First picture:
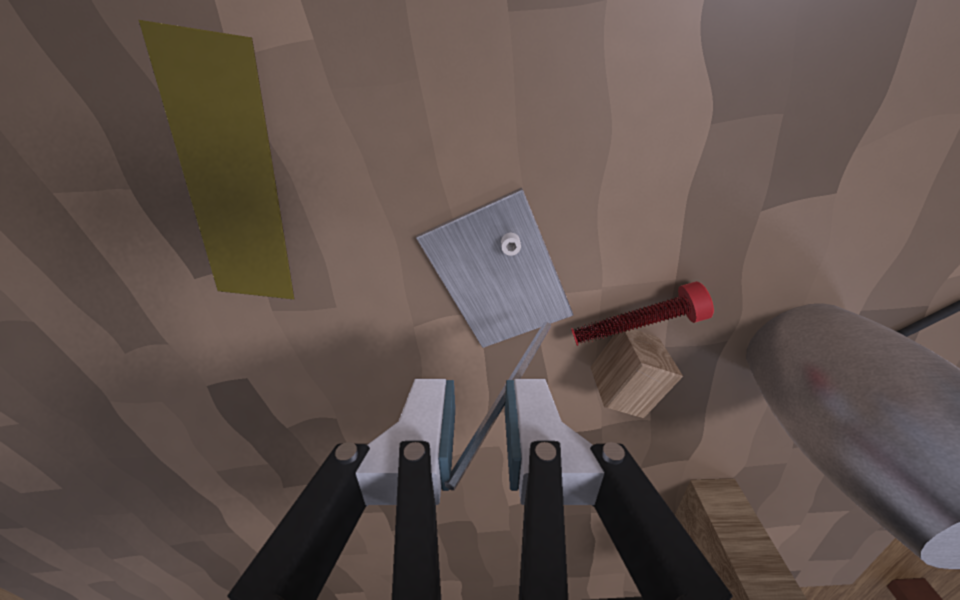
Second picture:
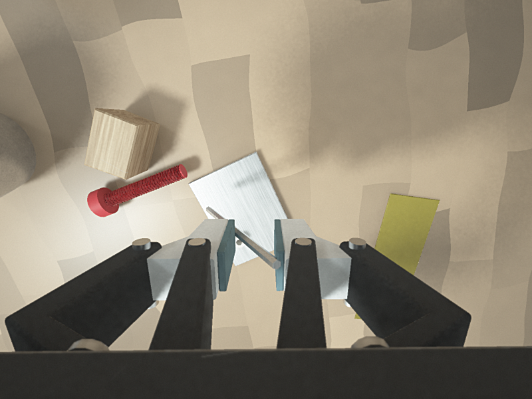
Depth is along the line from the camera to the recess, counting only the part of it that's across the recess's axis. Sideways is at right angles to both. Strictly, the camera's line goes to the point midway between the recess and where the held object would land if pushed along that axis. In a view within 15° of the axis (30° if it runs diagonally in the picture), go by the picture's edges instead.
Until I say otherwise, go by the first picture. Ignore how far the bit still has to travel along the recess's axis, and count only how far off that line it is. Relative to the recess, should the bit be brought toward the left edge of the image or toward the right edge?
It should be brought toward the left edge.
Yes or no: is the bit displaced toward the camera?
No
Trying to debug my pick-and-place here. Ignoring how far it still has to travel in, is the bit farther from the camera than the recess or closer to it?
Farther
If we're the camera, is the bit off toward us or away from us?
away from us
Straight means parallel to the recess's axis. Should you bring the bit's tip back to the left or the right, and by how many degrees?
The left, 28°
